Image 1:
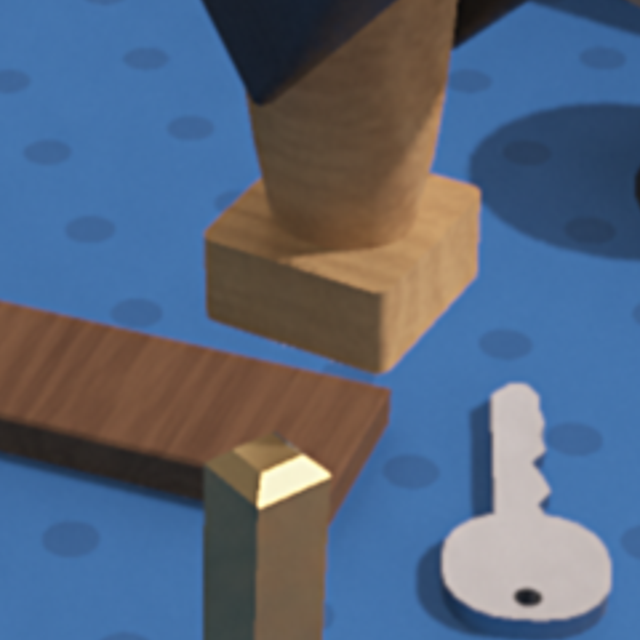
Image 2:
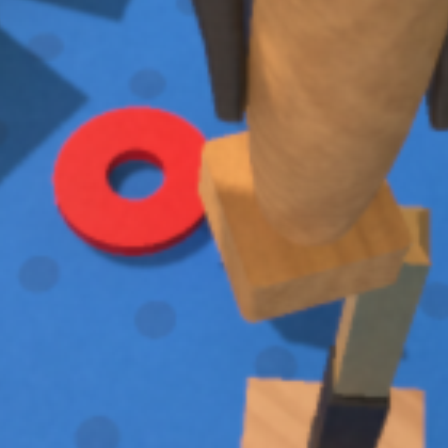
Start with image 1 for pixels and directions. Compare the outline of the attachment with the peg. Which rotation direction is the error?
Counterclockwise
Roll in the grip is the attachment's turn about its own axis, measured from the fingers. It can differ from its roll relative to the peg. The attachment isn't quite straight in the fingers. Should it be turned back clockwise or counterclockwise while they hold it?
It should be turned back clockwise, 22 degrees.
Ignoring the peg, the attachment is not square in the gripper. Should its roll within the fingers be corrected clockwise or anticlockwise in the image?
Clockwise
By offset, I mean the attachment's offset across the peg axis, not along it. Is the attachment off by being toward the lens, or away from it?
Away from the lens, 12 mm.
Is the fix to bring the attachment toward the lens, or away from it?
Toward the lens, 12 mm.
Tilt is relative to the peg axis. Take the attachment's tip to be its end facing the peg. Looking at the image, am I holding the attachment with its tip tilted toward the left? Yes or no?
No
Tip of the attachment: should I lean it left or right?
Left.
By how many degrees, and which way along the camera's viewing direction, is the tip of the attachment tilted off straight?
2° away from the camera
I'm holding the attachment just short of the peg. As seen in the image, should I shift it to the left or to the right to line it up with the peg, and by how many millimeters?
To the left, 6 mm
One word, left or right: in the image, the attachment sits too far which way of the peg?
right
